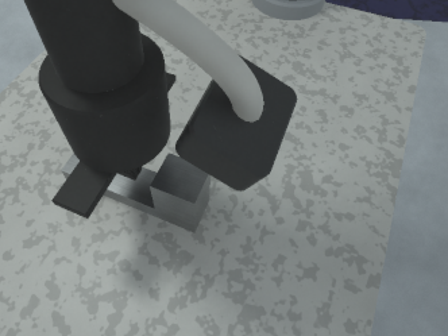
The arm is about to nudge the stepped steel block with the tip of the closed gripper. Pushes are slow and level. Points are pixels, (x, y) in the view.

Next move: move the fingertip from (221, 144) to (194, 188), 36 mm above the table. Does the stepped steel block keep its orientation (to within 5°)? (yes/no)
no
